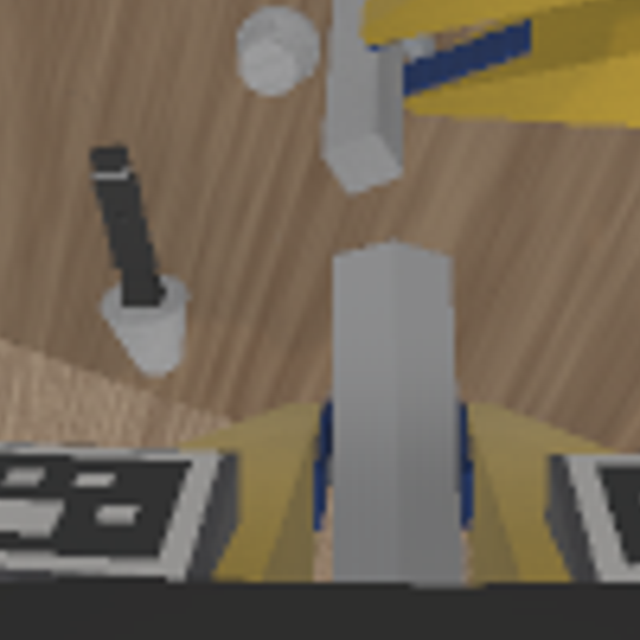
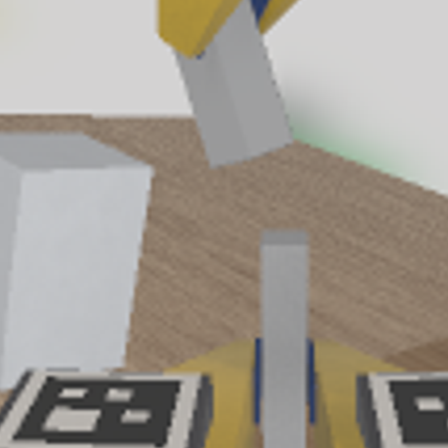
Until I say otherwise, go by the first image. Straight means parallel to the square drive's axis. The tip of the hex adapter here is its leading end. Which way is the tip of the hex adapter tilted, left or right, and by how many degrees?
Left, 2 degrees
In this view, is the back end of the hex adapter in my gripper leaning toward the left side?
No
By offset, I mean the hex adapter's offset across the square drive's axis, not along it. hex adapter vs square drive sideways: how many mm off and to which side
3 mm, right
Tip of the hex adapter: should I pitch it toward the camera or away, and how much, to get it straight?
Away, 18°
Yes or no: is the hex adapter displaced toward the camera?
No
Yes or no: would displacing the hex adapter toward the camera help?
Yes
